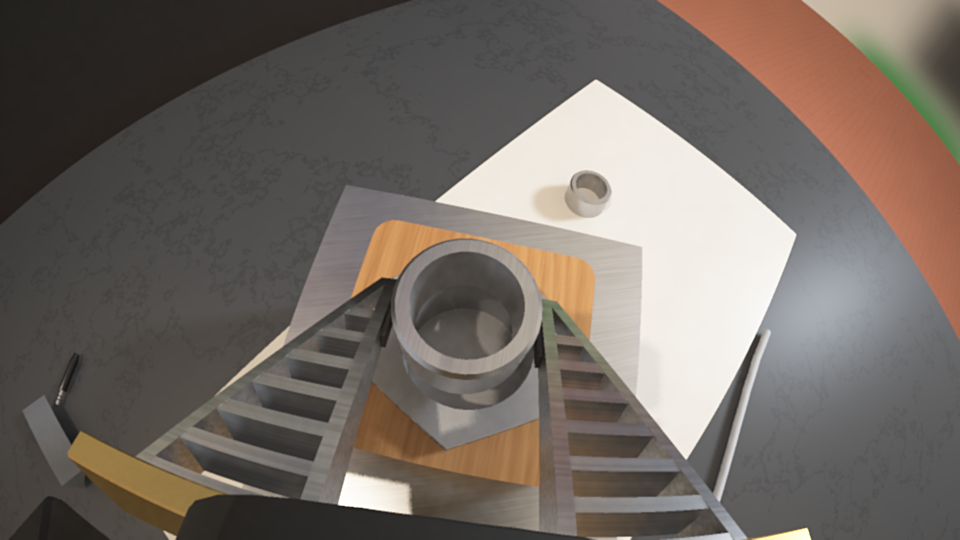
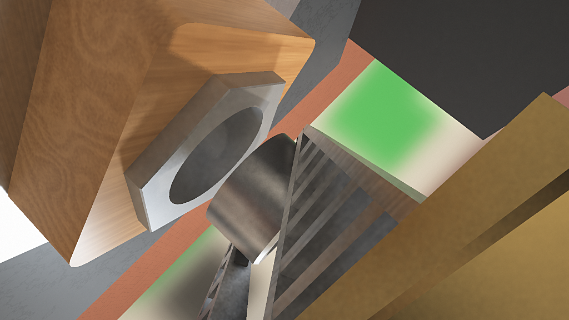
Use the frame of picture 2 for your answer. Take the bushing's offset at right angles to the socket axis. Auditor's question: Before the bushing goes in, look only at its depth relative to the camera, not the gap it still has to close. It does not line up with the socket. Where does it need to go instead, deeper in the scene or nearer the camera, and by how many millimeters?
Deeper in the scene, 1.1 mm

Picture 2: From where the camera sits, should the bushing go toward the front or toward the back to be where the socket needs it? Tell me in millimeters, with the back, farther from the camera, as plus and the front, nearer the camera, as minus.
+1.1 mm

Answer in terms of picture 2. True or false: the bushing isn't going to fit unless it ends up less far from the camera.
False

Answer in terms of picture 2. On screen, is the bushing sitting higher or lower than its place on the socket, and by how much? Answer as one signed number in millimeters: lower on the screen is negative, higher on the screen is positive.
+1.4 mm
